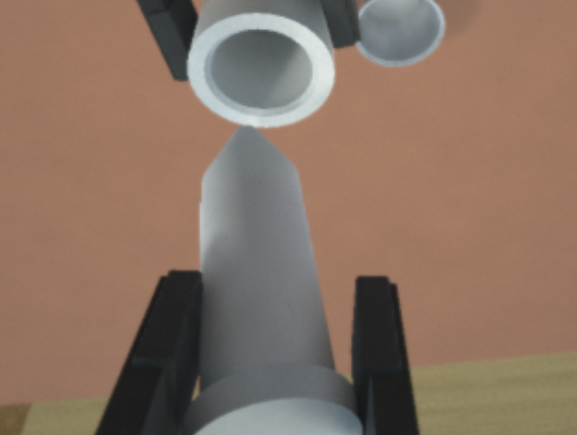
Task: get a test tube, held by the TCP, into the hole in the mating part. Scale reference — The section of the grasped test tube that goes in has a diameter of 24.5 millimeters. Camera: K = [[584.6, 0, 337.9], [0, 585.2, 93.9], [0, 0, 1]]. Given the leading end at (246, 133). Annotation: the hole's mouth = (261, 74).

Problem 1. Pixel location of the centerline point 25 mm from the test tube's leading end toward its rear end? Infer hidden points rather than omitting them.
(251, 193)

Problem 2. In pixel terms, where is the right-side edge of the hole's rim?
(312, 80)

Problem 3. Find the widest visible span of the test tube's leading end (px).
22

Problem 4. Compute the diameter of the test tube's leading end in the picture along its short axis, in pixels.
17

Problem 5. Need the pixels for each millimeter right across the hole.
3.7

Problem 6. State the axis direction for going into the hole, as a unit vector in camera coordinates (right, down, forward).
[-0.03, -0.65, 0.76]

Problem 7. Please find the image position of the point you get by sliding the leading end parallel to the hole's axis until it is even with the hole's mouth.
(248, 118)

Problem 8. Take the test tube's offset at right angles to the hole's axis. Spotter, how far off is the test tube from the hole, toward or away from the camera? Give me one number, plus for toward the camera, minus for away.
-16.8 mm

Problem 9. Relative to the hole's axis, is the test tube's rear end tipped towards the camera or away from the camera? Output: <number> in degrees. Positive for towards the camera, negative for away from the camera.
+9

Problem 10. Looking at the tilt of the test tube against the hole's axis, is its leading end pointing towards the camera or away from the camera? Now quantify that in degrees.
9° away

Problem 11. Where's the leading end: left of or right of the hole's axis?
left

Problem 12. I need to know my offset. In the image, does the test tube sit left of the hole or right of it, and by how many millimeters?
Left of it, 2.3 mm

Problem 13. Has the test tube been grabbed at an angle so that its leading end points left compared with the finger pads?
yes

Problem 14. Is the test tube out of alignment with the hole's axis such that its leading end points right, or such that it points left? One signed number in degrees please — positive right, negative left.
-7
